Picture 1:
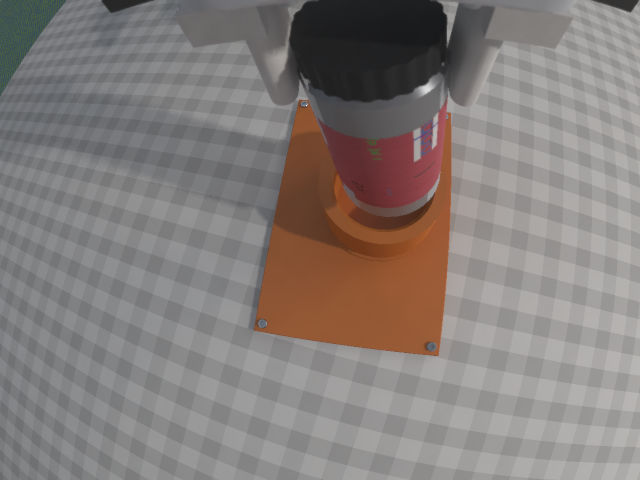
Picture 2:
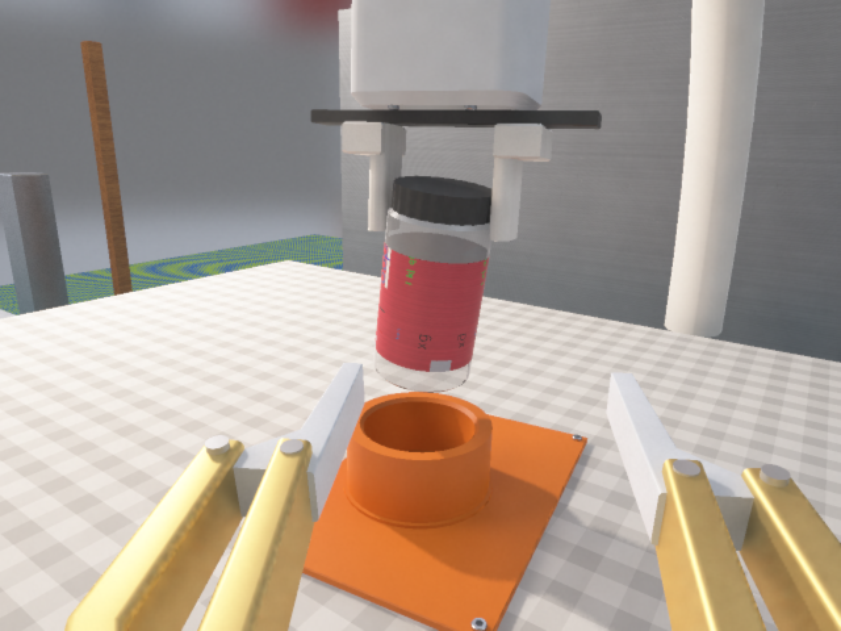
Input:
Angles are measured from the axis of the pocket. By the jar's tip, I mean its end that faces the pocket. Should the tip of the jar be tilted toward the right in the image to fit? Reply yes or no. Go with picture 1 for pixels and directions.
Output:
no
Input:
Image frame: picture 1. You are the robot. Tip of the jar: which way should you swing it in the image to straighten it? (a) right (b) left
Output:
b
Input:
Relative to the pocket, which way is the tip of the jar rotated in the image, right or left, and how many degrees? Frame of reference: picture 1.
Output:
Right, 8 degrees
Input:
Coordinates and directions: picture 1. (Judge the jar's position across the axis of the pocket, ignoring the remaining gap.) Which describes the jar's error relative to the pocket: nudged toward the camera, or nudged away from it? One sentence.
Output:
It's nudged toward the camera.
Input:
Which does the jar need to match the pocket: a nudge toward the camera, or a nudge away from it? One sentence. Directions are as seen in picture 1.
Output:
It needs a nudge away from the camera.
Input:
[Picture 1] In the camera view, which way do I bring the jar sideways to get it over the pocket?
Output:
To the left
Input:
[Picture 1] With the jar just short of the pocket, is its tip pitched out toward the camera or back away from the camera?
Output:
Out toward the camera
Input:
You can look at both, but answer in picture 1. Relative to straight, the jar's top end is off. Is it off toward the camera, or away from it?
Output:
away
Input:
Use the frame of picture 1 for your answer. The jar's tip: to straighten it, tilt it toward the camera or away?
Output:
Away, by 2°.
